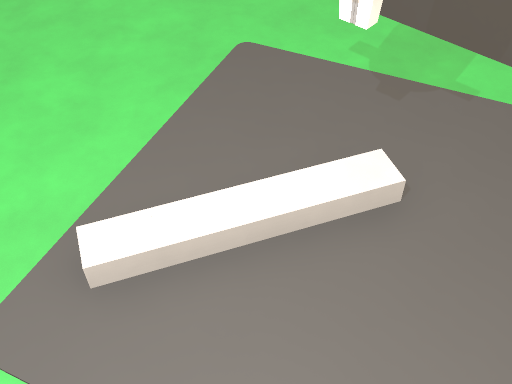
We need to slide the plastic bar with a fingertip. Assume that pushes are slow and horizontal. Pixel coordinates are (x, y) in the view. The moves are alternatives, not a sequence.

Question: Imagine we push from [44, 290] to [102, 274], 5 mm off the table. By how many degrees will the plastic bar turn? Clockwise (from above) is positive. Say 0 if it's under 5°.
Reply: 0

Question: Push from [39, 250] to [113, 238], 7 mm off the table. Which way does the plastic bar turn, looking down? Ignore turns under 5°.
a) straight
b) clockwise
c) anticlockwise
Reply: a

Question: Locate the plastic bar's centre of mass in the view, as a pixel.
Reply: [247, 213]

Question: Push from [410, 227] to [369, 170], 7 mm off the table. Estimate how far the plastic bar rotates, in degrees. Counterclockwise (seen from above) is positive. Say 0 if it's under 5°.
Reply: 17

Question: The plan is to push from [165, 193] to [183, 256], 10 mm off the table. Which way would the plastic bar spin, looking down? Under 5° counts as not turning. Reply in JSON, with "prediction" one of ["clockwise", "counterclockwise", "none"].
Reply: {"prediction": "counterclockwise"}

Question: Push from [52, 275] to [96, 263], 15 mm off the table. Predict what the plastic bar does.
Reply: It slides along with almost no turn.
